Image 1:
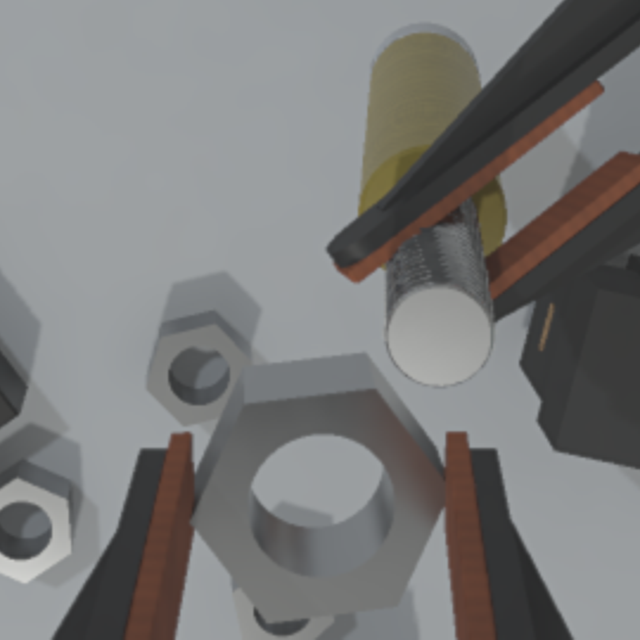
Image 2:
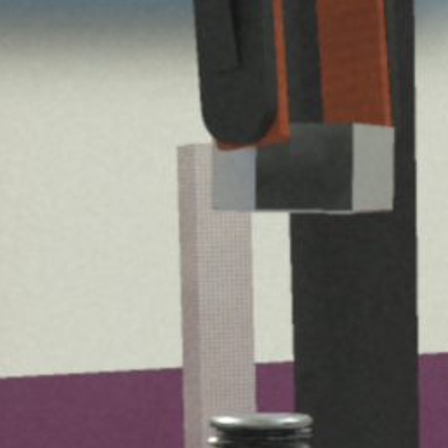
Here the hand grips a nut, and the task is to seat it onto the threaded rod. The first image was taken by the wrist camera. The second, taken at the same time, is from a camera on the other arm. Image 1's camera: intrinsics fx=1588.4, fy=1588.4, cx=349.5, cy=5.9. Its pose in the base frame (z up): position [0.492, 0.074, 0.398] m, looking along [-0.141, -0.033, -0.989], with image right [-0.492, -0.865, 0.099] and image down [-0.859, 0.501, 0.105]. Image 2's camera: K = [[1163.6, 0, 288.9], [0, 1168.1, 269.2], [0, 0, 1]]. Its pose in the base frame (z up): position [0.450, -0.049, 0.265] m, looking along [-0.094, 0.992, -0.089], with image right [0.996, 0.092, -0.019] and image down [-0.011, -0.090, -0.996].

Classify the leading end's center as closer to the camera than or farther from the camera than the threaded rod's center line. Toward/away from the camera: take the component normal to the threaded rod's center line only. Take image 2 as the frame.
Farther
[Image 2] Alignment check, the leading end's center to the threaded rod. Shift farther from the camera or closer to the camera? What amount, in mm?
Closer, 10.9 mm
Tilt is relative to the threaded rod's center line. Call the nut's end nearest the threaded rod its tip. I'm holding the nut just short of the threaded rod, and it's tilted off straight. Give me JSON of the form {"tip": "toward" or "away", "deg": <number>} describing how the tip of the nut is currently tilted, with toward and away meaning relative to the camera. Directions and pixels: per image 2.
{"tip": "away", "deg": 8}
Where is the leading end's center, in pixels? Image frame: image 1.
(315,461)
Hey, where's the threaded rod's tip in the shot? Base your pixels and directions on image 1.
(439,337)
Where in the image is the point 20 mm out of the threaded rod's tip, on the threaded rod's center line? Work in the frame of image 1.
(444,418)
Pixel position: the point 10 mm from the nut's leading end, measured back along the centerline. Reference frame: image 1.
(321,505)
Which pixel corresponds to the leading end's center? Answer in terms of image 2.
(302,210)
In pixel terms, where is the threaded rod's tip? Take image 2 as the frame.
(260,416)
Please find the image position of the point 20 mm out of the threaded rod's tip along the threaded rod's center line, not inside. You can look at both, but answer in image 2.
(260,237)
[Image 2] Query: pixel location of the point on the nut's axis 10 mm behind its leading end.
(302,128)
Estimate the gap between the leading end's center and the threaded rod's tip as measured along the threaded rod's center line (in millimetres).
24.2 mm
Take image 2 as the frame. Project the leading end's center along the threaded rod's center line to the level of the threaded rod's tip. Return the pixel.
(302,410)
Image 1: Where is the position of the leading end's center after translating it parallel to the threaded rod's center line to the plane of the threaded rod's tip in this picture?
(327,356)
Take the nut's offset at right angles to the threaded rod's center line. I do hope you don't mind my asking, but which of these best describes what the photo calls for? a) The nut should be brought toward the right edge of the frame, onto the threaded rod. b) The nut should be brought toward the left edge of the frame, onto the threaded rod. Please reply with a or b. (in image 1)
a
